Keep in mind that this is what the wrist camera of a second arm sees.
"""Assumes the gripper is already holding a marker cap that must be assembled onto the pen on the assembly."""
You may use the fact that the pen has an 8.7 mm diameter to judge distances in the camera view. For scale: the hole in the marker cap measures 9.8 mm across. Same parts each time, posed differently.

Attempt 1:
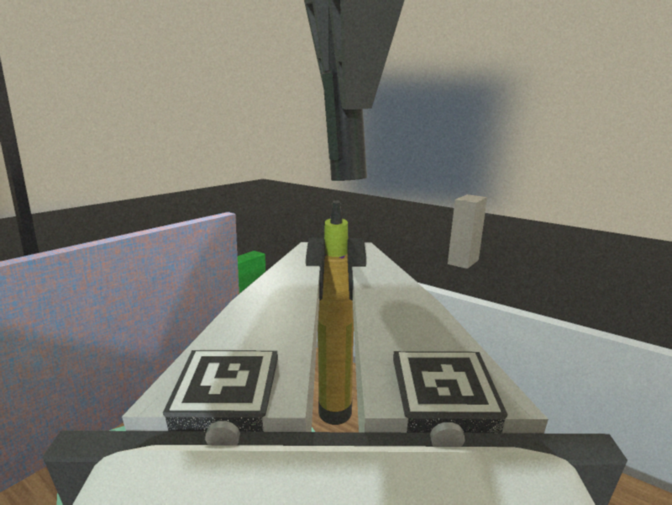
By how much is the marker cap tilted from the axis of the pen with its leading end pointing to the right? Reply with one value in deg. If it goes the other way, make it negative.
5
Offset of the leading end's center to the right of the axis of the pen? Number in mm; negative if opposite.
4
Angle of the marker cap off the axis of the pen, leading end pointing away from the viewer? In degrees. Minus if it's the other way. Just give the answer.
-14
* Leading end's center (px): [349, 179]

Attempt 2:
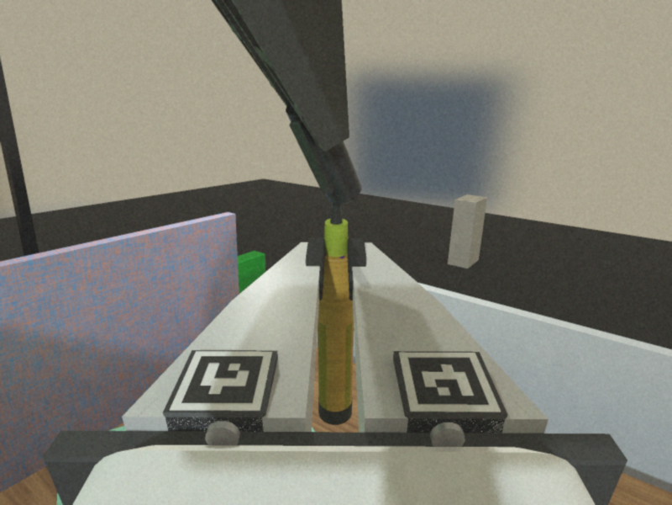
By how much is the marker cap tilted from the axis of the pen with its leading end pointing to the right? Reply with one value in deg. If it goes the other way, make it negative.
20
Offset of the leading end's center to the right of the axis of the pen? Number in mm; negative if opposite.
3
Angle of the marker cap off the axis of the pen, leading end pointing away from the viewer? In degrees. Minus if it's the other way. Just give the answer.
20
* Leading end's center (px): [344, 192]

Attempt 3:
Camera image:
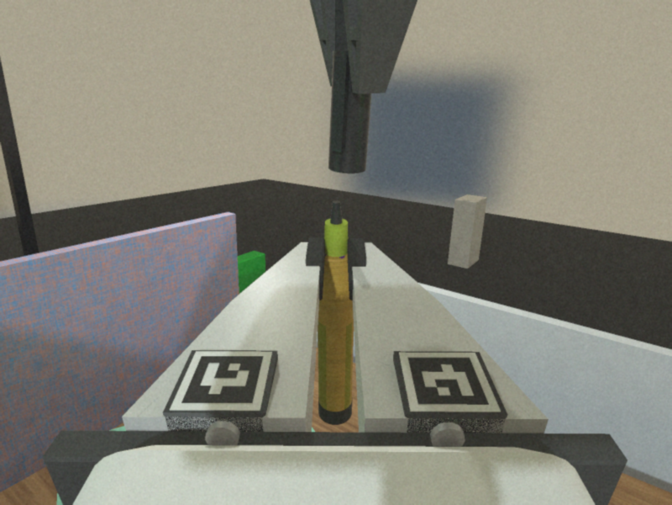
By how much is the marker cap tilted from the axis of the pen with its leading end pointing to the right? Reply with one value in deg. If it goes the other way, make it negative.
-3
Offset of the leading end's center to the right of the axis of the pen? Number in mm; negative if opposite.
3
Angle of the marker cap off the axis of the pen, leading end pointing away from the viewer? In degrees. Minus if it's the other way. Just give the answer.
-3
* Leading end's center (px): [347, 169]

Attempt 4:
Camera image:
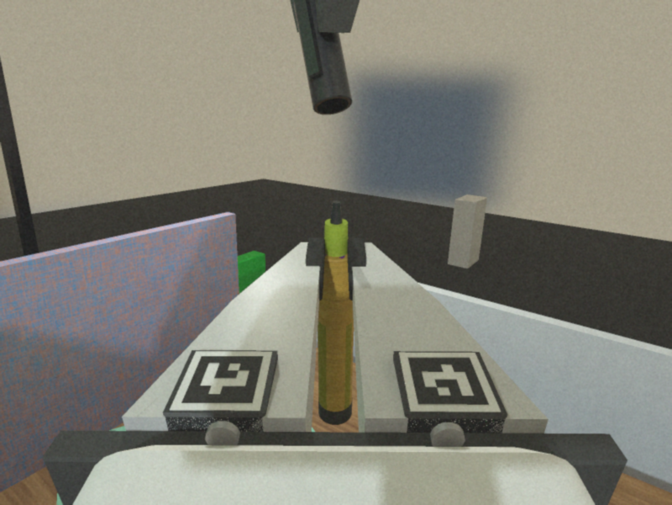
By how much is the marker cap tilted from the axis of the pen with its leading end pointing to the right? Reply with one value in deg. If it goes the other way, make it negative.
11
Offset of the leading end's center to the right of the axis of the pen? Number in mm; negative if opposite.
-1
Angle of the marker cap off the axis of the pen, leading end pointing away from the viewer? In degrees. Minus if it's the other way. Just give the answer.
-33
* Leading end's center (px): [332, 106]

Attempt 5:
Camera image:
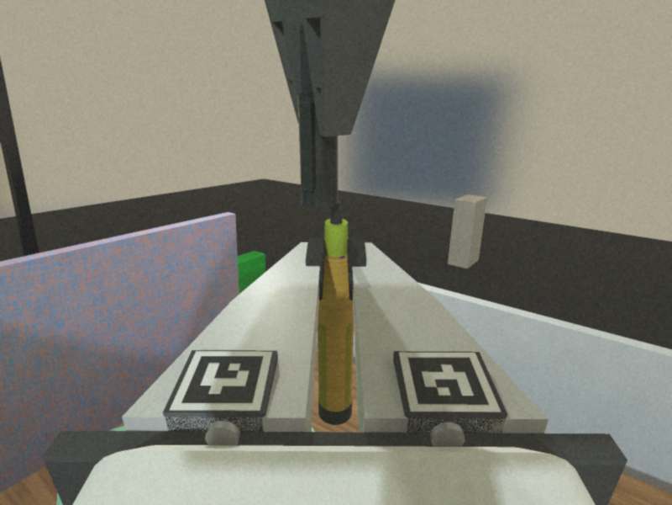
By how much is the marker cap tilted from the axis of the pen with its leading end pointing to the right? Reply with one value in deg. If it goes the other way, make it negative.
0
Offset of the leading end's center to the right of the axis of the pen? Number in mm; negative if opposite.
-6
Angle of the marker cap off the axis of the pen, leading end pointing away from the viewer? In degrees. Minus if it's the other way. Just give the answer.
0
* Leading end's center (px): [319, 203]

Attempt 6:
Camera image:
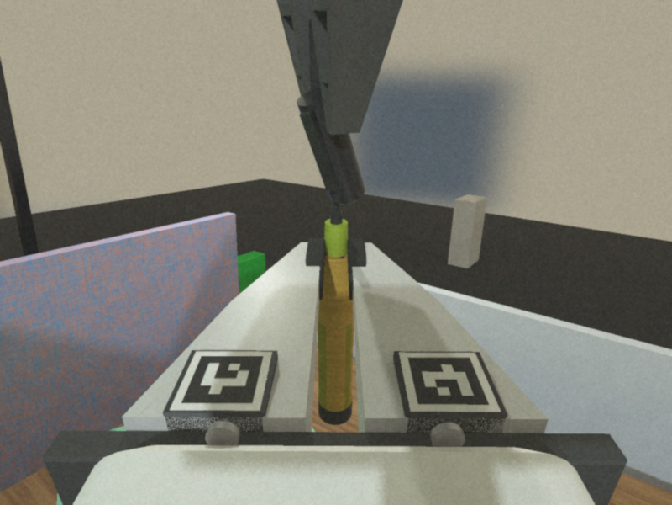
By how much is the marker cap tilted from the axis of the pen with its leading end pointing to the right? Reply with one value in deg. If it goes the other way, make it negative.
16
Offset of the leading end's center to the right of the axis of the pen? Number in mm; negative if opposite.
4
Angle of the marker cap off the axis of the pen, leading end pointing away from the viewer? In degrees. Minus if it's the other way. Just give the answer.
14
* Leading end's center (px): [347, 194]

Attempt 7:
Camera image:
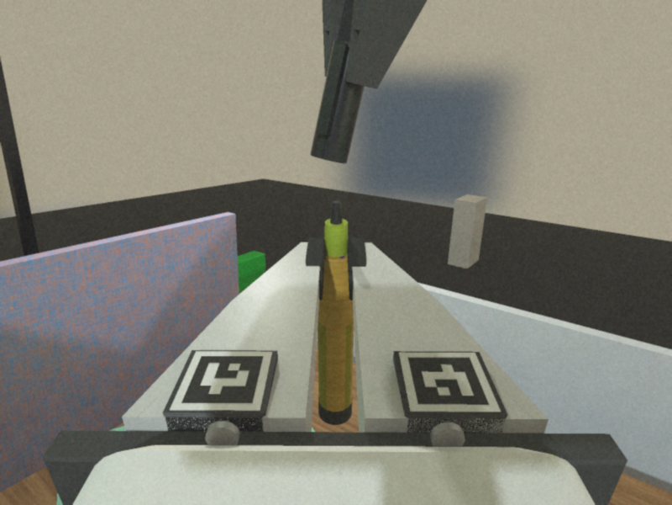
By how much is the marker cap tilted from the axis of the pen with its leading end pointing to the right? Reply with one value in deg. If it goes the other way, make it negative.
-13
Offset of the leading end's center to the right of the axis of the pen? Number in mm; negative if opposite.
-3
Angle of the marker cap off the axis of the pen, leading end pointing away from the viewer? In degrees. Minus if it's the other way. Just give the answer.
-11
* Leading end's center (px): [328, 159]

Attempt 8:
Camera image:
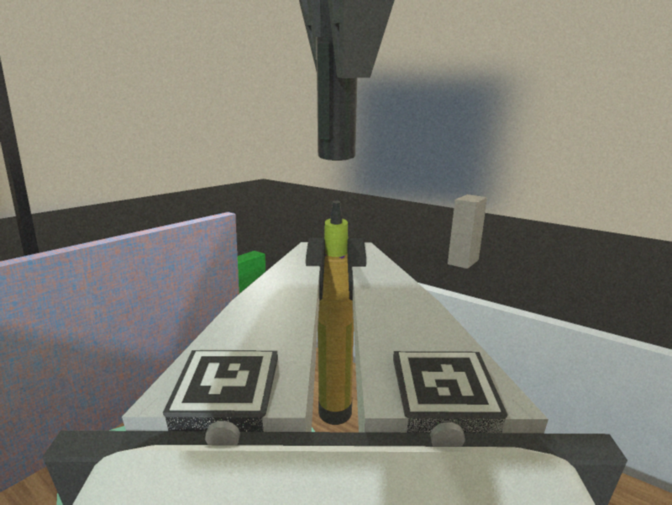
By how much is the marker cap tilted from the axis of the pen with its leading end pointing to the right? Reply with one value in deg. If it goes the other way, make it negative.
0
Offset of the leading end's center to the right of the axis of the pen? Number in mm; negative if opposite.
0
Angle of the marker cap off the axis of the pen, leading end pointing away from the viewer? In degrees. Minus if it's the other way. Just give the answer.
0
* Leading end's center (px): [336, 156]
